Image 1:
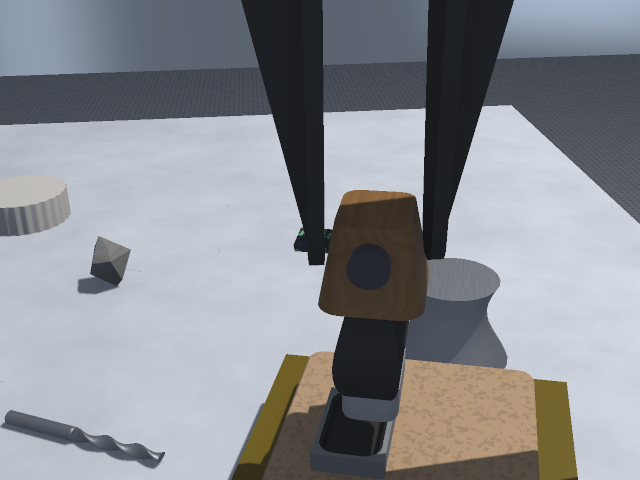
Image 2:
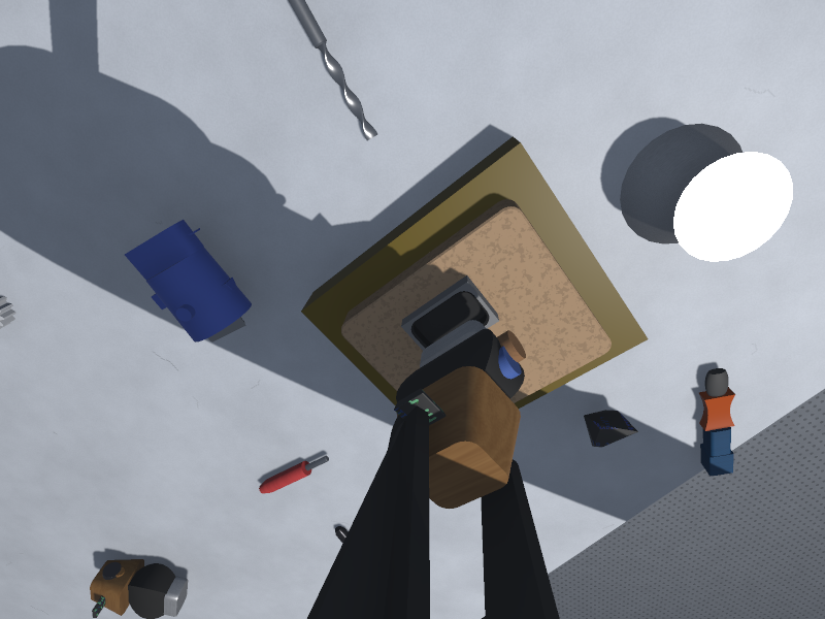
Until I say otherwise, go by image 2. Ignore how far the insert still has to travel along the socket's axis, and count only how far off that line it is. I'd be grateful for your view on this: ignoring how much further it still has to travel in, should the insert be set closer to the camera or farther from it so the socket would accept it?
closer
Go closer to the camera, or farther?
Closer.
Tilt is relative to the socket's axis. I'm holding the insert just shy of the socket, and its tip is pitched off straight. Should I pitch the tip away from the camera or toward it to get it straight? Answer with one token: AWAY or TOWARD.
AWAY
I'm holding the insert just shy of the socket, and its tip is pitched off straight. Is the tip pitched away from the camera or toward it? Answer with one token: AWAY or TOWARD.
TOWARD
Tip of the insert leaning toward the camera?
Yes
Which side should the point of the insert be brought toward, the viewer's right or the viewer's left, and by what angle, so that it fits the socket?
The viewer's left, 2°
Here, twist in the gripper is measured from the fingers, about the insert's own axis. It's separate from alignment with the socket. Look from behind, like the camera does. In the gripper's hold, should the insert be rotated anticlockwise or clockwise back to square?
It should be rotated anticlockwise by 15 degrees.
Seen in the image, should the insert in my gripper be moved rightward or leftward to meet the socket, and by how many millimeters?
Leftward, 3.5 mm
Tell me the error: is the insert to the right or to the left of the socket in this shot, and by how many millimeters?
To the right, 3.5 millimeters
